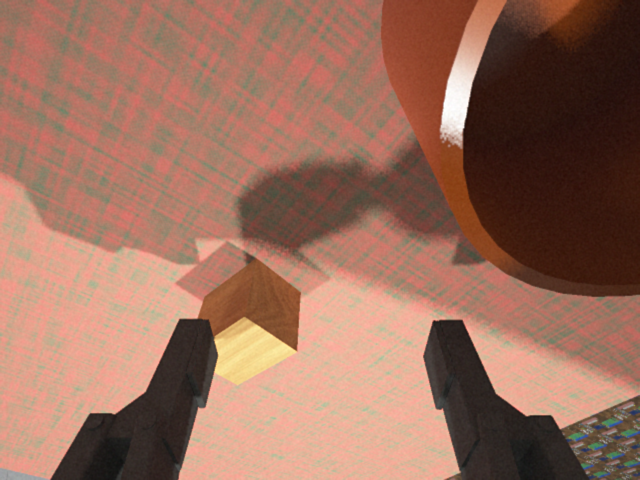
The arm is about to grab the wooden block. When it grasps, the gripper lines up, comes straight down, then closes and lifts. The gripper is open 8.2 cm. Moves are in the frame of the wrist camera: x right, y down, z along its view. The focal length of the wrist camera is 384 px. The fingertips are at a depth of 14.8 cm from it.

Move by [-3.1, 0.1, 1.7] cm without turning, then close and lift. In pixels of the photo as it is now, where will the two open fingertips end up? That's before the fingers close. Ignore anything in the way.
[154, 329] and [344, 330]

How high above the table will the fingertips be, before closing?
2.9 cm

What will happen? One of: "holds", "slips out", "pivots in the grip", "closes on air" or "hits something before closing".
holds

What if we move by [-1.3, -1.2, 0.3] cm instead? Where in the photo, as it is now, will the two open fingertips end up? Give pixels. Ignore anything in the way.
[183, 305] and [391, 306]

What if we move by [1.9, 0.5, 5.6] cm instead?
[280, 320] and [434, 321]

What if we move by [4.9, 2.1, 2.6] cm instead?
[339, 369] and [519, 370]

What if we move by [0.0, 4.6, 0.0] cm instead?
[214, 456] and [427, 458]

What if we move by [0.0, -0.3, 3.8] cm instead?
[235, 310] and [405, 311]

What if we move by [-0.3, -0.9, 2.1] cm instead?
[220, 306] and [407, 306]

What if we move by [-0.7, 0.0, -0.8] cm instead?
[188, 343] and [412, 344]

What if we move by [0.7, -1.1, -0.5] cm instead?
[230, 311] and [450, 312]
